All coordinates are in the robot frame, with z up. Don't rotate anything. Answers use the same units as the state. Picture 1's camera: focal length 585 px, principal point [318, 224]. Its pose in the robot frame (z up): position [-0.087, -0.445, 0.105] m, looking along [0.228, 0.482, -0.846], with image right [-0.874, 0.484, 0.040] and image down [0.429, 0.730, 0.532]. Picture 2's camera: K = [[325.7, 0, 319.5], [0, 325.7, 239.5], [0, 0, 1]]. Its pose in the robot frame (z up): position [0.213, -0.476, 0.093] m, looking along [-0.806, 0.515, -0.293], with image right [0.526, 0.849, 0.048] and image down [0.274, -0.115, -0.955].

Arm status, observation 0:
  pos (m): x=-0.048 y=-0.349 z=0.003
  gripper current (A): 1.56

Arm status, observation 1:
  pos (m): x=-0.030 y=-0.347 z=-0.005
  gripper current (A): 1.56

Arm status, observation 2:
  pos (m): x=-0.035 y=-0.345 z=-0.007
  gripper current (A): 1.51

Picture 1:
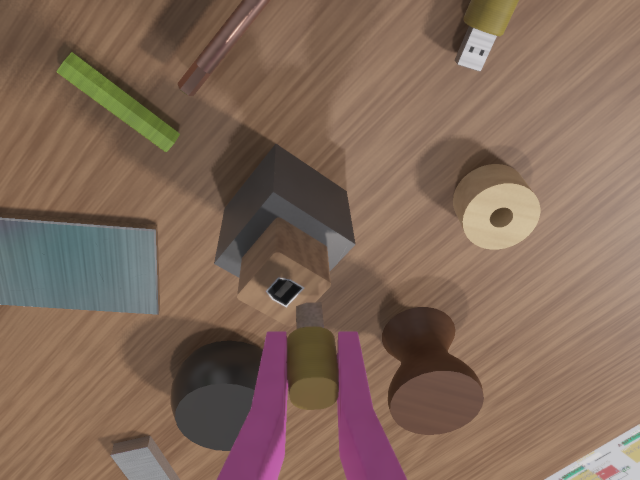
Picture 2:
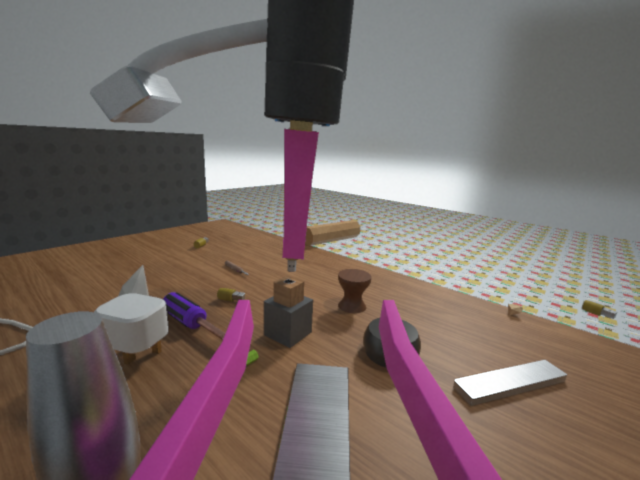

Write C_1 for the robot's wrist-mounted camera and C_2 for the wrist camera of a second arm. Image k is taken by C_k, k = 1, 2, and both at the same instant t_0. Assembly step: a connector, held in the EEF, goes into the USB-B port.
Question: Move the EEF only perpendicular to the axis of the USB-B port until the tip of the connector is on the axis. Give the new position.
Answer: x=-0.030 y=-0.350 z=-0.007
